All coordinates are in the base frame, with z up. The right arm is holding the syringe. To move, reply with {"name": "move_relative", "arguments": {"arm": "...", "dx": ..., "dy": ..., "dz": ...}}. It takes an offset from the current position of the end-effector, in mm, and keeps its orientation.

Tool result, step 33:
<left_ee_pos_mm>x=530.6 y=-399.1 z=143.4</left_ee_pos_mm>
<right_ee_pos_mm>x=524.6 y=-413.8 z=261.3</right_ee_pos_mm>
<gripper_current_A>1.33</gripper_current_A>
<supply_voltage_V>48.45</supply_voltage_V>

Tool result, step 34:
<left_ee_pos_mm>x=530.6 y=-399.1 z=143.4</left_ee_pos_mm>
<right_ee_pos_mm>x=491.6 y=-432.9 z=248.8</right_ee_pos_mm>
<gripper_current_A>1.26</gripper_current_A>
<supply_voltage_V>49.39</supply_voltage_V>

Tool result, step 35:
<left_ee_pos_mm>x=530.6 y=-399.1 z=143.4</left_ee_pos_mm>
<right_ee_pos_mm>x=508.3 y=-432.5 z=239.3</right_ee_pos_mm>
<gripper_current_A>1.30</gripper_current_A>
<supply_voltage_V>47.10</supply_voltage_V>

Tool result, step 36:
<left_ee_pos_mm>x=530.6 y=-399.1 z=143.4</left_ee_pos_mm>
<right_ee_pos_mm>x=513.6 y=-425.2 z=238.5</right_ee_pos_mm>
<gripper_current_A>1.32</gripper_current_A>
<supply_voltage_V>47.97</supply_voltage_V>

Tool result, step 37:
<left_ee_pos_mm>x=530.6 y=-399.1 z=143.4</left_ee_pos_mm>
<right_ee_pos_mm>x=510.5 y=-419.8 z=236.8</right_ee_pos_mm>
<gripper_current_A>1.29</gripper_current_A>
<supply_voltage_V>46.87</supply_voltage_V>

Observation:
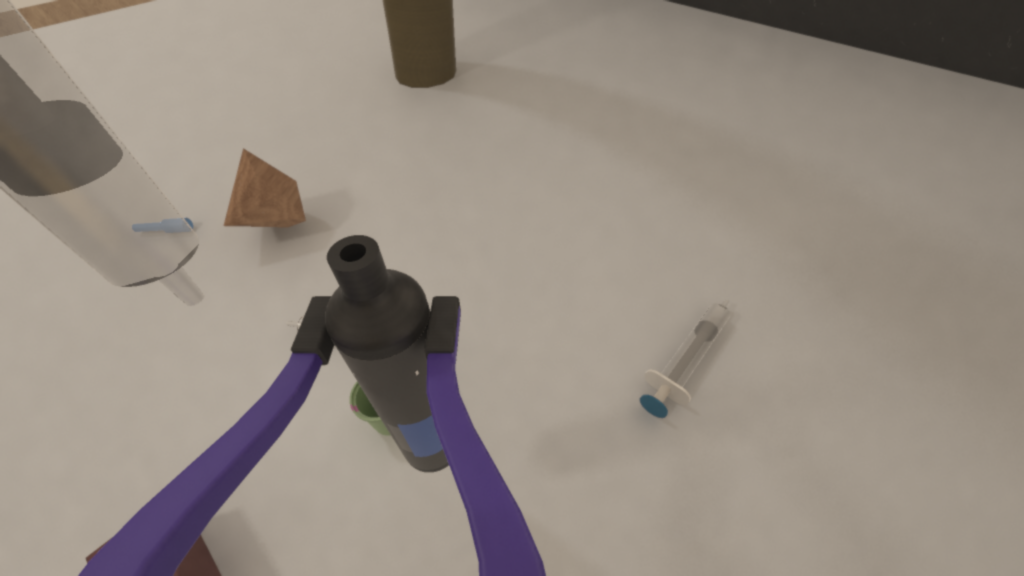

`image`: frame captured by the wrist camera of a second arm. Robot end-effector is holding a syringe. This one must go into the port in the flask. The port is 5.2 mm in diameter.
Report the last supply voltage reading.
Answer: 46.87 V

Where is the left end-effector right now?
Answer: x=530.6 y=-399.1 z=143.4

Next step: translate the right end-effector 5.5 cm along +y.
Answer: {"name": "move_relative", "arguments": {"arm": "right", "dx": 0.0, "dy": 55.0, "dz": 0.0}}

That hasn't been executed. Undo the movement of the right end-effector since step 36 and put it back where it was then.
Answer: {"name": "move_relative", "arguments": {"arm": "right", "dx": 3.1, "dy": -5.4, "dz": 1.7}}
